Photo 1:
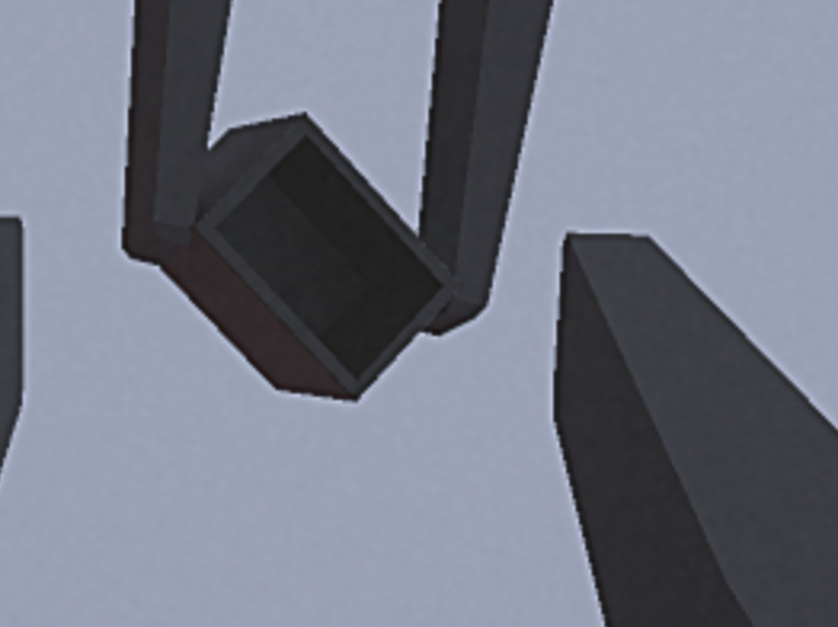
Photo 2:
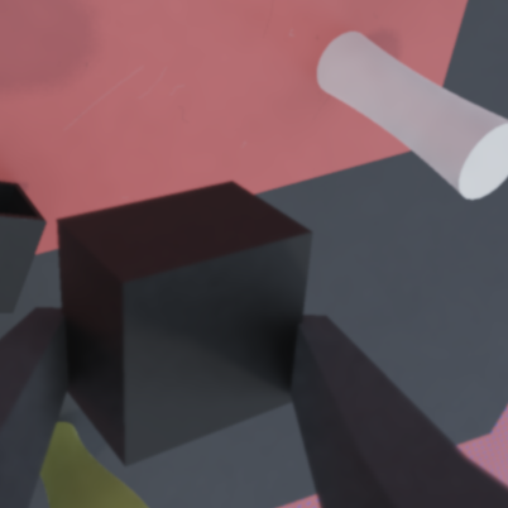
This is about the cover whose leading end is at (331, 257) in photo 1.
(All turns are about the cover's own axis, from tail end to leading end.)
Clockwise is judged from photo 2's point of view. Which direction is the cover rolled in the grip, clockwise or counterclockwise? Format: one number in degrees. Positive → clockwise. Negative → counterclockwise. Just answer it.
-32
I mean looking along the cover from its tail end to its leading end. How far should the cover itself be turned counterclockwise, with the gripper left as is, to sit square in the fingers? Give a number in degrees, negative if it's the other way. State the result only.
-32
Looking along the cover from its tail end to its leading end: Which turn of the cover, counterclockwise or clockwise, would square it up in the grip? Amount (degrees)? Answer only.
32 degrees clockwise
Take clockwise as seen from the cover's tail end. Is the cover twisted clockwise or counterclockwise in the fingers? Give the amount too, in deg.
32 degrees counterclockwise
